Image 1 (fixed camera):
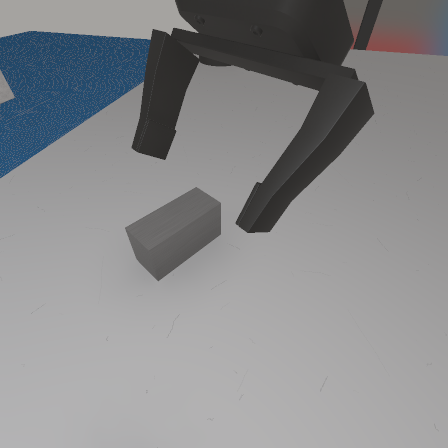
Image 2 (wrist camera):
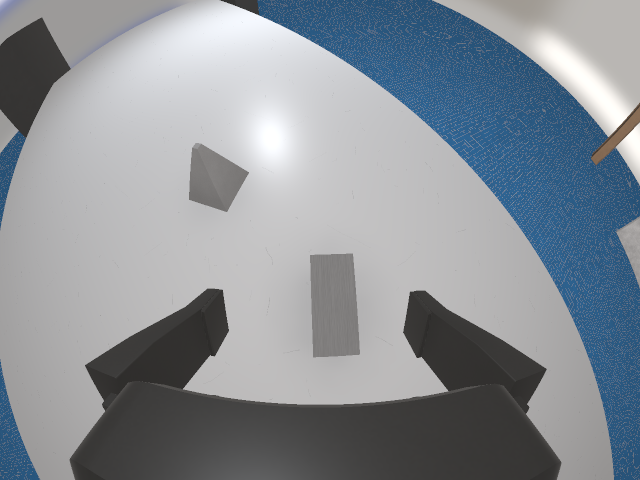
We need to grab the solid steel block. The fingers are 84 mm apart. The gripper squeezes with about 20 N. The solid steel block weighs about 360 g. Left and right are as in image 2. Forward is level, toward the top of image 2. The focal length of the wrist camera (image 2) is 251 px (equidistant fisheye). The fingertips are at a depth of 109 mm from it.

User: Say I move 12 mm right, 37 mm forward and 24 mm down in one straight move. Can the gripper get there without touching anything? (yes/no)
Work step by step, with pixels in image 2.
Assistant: Path of the gripper's tip: [316, 314] to [337, 254]
Height above the table: 56 mm to 32 mm
Nothing is in the way.
Answer: yes
